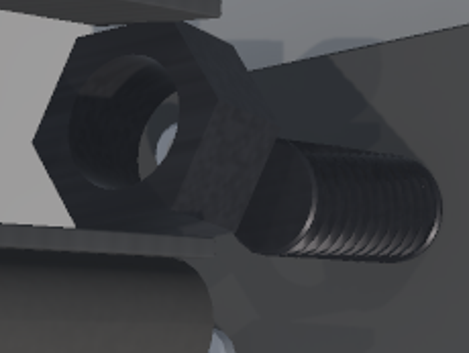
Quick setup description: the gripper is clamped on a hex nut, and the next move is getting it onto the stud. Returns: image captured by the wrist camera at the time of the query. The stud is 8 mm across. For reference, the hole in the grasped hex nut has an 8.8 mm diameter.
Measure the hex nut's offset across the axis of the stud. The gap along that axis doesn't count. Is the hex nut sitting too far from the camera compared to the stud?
Yes
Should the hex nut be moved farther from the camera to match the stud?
No
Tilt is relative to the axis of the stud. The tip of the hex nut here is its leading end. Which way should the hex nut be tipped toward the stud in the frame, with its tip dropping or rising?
rising
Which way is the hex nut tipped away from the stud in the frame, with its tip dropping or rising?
dropping
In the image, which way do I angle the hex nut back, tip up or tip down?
Tip up
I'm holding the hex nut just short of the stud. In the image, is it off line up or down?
up
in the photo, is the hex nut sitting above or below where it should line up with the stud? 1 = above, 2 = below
1
